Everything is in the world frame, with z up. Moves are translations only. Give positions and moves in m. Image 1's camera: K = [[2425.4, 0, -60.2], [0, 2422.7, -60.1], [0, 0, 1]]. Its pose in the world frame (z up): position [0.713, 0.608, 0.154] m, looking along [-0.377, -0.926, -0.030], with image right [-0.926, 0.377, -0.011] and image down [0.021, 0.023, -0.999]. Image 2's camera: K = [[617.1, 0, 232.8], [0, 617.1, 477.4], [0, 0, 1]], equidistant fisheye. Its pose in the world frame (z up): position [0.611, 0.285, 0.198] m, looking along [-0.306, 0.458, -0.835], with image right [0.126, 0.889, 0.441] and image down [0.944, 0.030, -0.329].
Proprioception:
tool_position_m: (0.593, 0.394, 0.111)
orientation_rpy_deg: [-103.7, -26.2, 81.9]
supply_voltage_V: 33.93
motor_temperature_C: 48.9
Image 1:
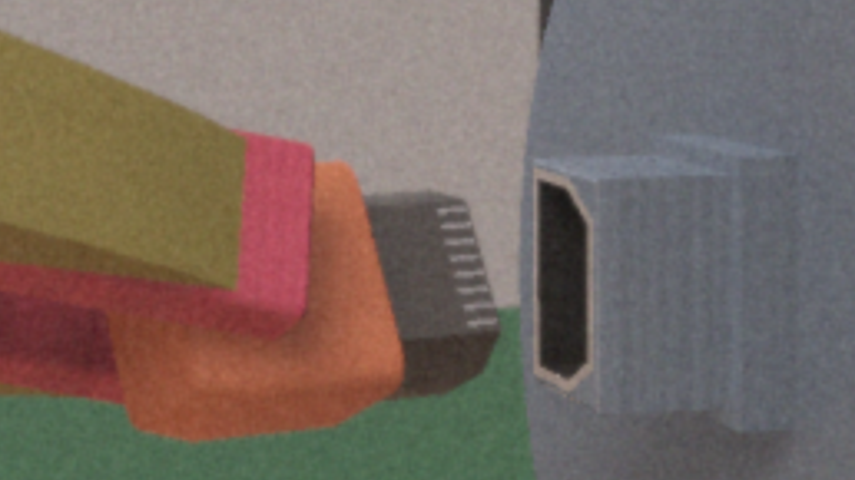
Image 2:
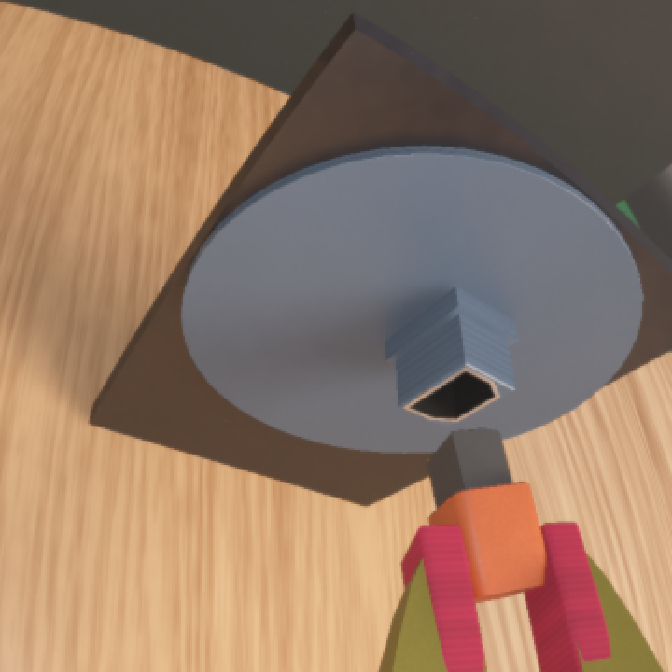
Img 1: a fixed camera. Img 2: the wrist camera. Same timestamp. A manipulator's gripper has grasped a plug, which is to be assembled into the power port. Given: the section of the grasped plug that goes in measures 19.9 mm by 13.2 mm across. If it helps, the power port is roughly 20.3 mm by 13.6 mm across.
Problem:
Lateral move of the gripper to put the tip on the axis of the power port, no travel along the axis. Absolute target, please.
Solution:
(0.593, 0.393, 0.111)
